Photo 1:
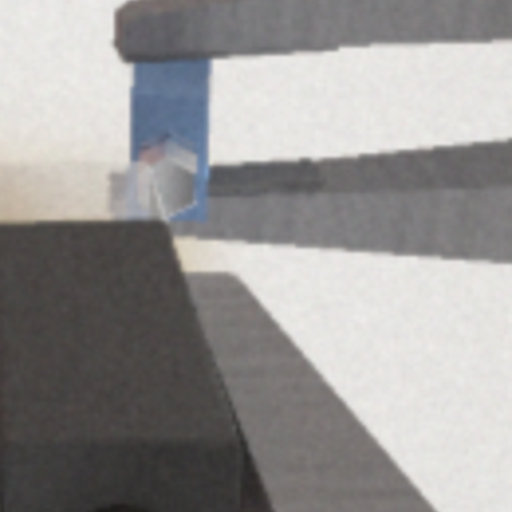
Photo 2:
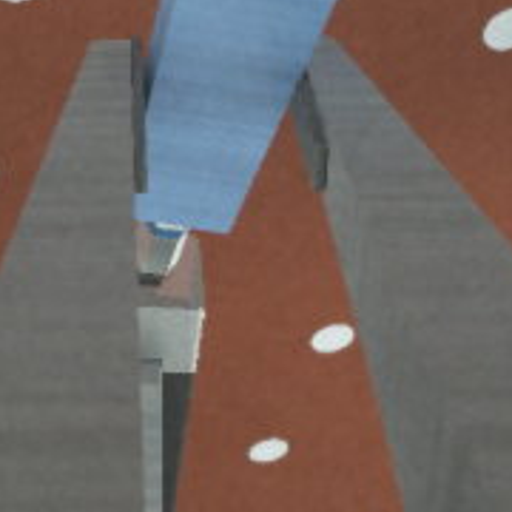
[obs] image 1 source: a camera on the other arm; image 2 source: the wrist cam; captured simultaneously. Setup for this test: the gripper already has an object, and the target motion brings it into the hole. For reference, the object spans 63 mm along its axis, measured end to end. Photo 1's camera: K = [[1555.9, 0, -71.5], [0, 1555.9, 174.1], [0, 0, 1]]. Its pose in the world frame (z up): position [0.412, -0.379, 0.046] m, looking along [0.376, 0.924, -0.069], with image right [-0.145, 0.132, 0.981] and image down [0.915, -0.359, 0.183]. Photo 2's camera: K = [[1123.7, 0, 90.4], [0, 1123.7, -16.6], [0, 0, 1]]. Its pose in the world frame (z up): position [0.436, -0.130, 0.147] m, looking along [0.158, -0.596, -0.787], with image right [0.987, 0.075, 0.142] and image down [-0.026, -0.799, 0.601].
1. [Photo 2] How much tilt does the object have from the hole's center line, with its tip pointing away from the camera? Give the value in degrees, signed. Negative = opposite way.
8.1
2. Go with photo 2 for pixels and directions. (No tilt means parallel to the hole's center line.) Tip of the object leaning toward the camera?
No
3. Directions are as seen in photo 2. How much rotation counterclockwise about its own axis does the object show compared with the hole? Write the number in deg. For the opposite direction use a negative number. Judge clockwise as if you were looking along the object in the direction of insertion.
0.0
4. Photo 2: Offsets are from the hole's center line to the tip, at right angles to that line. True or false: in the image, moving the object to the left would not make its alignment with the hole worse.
True
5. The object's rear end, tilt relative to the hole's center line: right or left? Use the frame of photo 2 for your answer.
Right
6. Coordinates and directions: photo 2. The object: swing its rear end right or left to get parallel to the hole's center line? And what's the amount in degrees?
Left, 8.1°
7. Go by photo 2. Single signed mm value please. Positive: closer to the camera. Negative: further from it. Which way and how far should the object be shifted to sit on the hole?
-10.4
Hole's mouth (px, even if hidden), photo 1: (65, 244)
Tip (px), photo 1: (166, 187)
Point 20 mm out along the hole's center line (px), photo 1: (50, 160)
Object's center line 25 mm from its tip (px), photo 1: (170, 127)
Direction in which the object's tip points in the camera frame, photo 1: [-0.16, 0.26, -0.95]
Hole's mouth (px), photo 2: (145, 268)
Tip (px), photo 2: (153, 256)
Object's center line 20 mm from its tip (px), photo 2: (190, 148)
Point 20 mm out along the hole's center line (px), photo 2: (157, 153)
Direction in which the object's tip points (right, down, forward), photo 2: [-0.18, 0.77, 0.61]
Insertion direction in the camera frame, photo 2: [-0.06, 0.87, 0.49]
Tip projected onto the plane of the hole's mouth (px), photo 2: (145, 324)
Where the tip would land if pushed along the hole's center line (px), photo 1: (184, 240)
